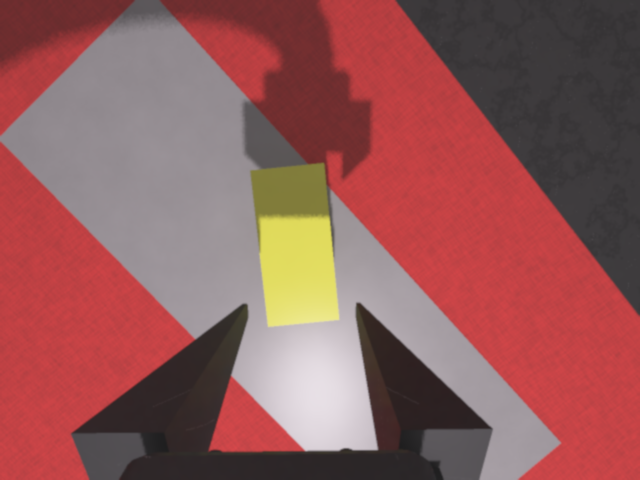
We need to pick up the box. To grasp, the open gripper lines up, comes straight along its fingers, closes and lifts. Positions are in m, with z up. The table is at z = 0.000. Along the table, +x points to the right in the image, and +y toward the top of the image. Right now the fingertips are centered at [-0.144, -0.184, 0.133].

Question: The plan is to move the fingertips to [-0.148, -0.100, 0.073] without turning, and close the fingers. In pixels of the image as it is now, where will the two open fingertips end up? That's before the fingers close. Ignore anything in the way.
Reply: [260, 181] and [341, 181]

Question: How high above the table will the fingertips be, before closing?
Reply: 0.073 m

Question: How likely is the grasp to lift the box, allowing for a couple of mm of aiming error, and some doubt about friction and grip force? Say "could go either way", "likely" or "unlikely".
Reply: unlikely
